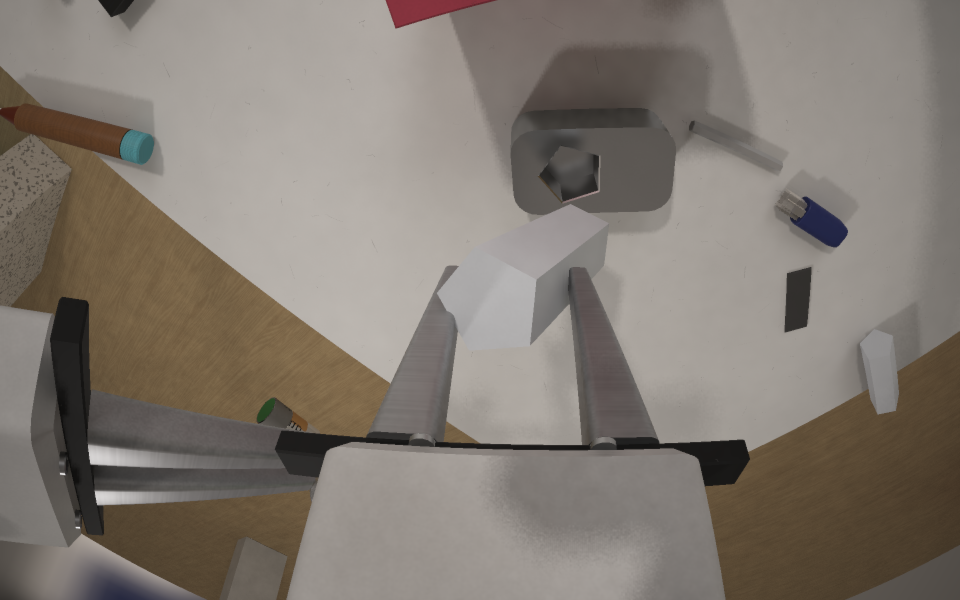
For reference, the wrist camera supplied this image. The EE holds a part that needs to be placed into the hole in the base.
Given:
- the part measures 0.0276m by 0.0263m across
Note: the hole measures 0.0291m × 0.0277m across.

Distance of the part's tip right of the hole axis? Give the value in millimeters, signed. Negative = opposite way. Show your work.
Tip at (578, 239), hole at (572, 174)
Gap along the axis ≈ 44.8 mm
Pushed straight in, it lands at (568, 187)
Its miss has a component of 5.6 px left
Scale that way ≈ 2.14 px/mm
Offset = 5.6 / 2.14 = 2.6 mm
Final answer: -2.6
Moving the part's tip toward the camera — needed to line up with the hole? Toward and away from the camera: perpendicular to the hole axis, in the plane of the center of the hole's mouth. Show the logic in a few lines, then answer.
Tip at (578, 239), hole at (572, 174)
Gap along the axis ≈ 44.8 mm
Pushed straight in, it lands at (568, 187)
Its miss has a component of 11.5 px away from the camera
Scale that way ≈ 1.9 px/mm
Offset = 11.5 / 1.9 = 6.1 mm
Final answer: Yes
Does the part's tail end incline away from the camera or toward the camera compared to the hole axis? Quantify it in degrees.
Toward, 26°
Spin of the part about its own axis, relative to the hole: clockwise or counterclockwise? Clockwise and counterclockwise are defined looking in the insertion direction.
Clockwise
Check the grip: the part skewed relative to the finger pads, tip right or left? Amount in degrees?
Right, 21°
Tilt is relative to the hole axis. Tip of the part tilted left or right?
Right
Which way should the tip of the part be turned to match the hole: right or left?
Left
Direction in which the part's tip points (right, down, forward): [0.43, -0.28, 0.86]
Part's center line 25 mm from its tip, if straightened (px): (584, 278)
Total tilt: 30°
